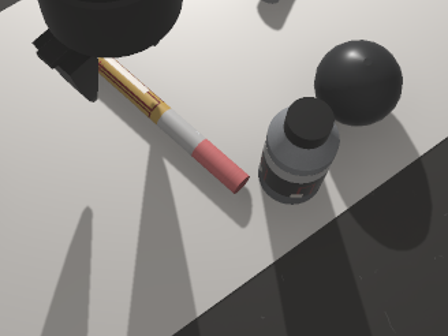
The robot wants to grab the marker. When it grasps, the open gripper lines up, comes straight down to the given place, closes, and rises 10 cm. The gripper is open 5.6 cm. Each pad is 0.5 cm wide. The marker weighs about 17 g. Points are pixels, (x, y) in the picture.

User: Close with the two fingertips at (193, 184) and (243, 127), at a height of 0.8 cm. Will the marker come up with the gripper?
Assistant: Yes.
